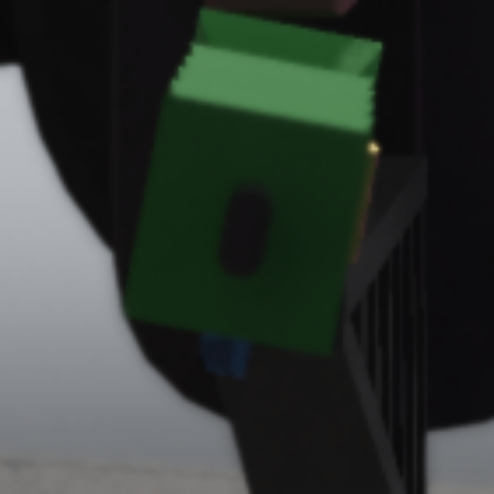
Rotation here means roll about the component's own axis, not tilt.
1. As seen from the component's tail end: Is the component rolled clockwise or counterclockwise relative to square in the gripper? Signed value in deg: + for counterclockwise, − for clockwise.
11
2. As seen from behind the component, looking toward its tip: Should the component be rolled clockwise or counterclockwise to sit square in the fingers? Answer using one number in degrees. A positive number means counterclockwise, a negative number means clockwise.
-11
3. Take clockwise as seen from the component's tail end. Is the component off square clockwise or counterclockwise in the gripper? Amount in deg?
Counterclockwise, 11 degrees
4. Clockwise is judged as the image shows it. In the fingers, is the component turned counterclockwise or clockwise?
Clockwise
